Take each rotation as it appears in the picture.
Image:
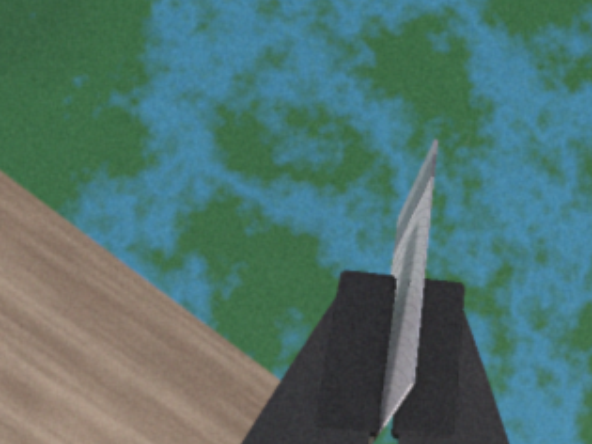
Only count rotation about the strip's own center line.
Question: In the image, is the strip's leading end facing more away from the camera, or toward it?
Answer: away
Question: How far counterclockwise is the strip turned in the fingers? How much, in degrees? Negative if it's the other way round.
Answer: -13
